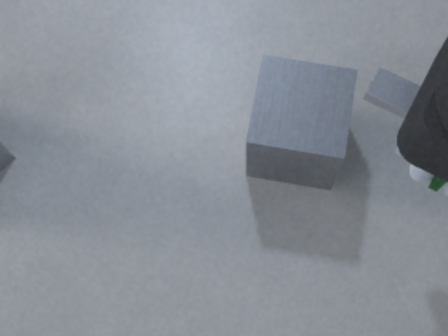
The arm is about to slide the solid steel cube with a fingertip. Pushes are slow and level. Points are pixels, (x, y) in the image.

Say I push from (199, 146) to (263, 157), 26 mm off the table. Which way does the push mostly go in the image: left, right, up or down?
right

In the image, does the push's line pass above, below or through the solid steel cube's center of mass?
Below it

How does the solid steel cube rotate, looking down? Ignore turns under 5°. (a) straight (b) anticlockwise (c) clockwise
b
